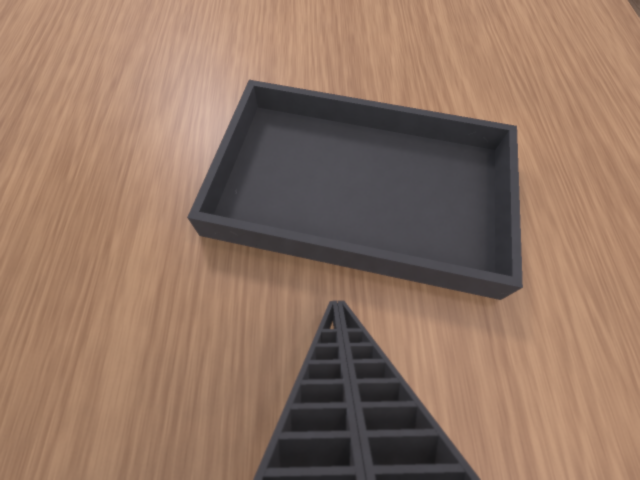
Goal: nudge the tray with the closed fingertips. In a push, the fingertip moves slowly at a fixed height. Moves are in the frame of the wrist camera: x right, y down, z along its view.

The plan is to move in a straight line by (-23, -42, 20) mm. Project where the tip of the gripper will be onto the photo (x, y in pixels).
(285, 211)

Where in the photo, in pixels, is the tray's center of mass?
(361, 183)

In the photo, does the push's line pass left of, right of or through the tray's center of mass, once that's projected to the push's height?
Left of it

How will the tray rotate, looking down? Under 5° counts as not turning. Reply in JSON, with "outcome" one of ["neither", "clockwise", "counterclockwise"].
{"outcome": "clockwise"}
